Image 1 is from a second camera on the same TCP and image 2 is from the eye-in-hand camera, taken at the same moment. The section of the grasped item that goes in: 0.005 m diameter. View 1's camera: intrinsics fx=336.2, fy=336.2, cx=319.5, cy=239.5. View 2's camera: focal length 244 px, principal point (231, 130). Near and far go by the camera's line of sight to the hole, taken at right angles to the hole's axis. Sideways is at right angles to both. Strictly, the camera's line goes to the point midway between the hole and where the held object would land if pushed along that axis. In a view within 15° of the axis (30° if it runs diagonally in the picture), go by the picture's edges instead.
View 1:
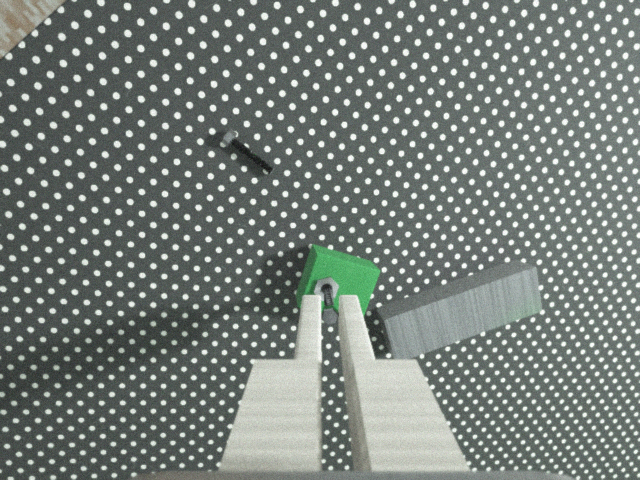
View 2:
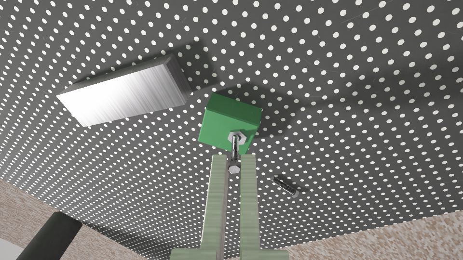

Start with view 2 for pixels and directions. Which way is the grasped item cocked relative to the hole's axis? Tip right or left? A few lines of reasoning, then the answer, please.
Tip at (235, 136)
30 mm back along its center line: (234, 168)
If it were straight, that would be at (227, 168)
The difference has a component of 6.4 px right
At about 1.61 px/mm, that's 6.4 / 1.61 = 4.0 mm
Its back end leans asin(4.0 / 30) = 8° that way, so its tip points left
Answer: Left

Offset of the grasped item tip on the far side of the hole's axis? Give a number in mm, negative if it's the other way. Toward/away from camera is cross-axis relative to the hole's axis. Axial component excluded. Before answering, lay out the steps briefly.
View 2: tip at (235, 136), hole at (236, 138)
View 1: tip at (328, 292), hole at (326, 289)
Let g be the gap along the axis, d the offset away from view 2's camera, and s the offset to the right in view 2
s ≈ -1.3 mm
In view 2 it looks -0.8 mm out along the axis: 0.68 g + 0.74 d = -0.8
In view 1 it looks 2.0 mm out along the axis: 0.39 g - 0.76 d - 0.52 s = 2.0
Solving: g = 0.5 mm, d = -1.5 mm
Answer: -1.5

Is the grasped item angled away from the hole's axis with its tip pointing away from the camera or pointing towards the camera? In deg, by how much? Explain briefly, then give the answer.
Tip at (235, 136)
30 mm back along its center line: (234, 168)
If it were straight, that would be at (227, 168)
The difference has a component of 0.9 px towards the camera
At about 1.05 px/mm, that's 0.9 / 1.05 = 0.9 mm
Its back end leans asin(0.9 / 30) = 2° that way, so its tip points away from the camera
Answer: 2 deg away

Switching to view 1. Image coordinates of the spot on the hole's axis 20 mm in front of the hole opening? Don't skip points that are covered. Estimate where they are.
(332, 303)

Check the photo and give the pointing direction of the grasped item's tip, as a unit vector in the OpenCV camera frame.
[0.00, -0.22, 0.98]

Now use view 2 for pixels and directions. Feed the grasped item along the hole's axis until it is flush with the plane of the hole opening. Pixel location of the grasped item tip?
(235, 136)

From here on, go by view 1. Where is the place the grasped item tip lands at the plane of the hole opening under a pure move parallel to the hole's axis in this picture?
(328, 292)
